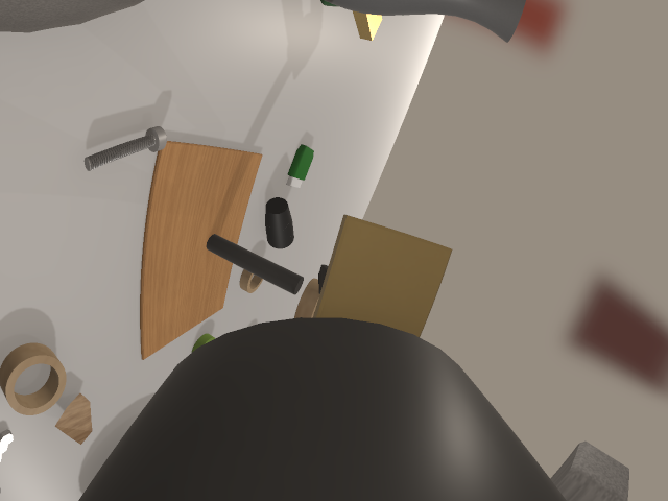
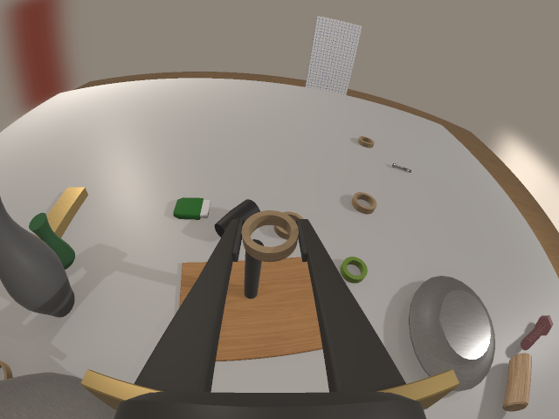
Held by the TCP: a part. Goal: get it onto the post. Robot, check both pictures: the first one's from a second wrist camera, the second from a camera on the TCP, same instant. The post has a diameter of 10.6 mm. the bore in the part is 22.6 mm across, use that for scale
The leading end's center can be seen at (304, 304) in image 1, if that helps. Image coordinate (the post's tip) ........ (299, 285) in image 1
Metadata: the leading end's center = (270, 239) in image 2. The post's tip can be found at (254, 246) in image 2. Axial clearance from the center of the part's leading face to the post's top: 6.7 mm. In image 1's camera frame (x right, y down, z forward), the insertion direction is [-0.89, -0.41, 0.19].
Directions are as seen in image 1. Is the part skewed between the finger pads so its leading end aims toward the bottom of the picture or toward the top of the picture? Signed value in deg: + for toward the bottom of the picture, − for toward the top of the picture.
0.0
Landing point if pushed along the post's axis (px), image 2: (268, 247)
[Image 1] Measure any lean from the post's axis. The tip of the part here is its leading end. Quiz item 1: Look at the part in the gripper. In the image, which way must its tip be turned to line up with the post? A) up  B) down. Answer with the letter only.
A
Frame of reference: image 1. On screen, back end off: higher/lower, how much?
Higher, 5.5°
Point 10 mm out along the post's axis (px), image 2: (255, 235)
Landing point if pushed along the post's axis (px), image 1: (293, 299)
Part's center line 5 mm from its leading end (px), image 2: (270, 233)
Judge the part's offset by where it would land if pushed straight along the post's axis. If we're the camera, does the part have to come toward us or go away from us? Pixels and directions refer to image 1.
toward us
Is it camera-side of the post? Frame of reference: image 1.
No.
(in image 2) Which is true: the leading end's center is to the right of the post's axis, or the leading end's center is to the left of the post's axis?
Right
